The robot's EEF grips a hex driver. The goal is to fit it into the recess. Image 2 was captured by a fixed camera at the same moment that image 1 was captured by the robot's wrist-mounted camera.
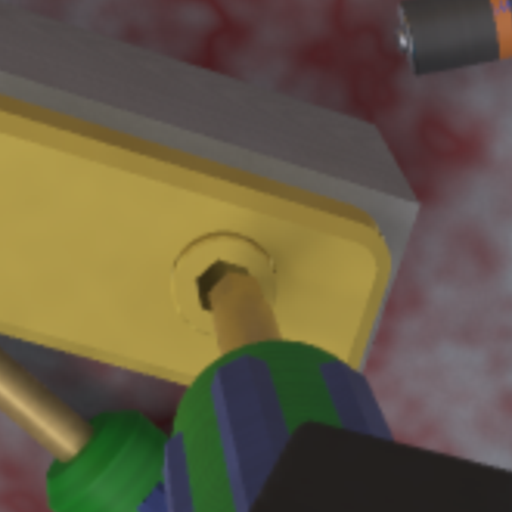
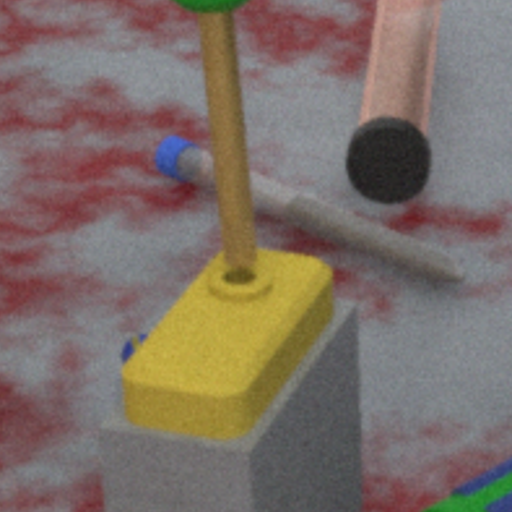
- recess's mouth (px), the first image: (224, 288)
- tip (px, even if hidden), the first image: (237, 298)
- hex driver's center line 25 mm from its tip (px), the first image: (253, 353)
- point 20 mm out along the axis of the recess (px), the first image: (233, 339)
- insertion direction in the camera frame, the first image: [-0.21, -0.37, 0.90]
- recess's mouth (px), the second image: (239, 277)
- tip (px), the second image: (241, 262)
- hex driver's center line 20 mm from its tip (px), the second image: (231, 167)
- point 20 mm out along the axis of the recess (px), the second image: (234, 182)
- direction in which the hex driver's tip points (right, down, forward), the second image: [0.02, 0.83, 0.56]
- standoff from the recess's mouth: 2.5 mm
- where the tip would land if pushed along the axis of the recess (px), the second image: (242, 273)
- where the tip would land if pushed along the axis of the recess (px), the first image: (236, 292)

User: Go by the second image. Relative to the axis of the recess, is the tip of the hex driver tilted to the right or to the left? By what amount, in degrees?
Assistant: 3° right

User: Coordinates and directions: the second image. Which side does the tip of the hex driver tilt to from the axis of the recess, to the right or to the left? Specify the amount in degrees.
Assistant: 3° right

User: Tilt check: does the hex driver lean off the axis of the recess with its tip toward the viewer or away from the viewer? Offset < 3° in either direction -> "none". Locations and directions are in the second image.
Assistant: none

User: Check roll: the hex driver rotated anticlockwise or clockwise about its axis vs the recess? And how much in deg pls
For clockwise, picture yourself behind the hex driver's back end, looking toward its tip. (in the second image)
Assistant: 6° anticlockwise

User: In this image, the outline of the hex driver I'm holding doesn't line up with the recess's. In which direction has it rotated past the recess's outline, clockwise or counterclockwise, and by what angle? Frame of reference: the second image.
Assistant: Counterclockwise, 6°.

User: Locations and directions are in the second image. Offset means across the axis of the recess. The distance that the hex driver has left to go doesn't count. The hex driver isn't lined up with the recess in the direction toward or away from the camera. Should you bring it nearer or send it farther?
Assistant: Nearer

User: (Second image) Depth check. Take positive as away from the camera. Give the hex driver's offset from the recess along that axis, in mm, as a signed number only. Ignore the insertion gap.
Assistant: +1.2

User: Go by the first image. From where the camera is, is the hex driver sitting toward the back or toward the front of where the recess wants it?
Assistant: back

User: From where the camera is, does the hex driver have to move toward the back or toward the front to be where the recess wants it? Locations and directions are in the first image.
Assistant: front
